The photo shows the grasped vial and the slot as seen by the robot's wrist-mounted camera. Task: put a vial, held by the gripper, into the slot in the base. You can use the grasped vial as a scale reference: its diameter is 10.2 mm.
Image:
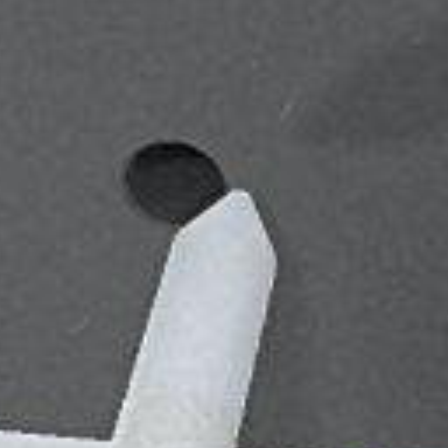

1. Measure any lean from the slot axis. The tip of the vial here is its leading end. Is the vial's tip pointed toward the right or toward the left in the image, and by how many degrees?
Toward the left, 2°
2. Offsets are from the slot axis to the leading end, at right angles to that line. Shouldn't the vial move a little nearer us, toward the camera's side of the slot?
No
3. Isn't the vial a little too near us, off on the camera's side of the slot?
Yes
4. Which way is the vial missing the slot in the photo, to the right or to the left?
It's missing it to the right.
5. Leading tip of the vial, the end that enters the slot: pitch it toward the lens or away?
Away
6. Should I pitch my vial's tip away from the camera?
Yes.
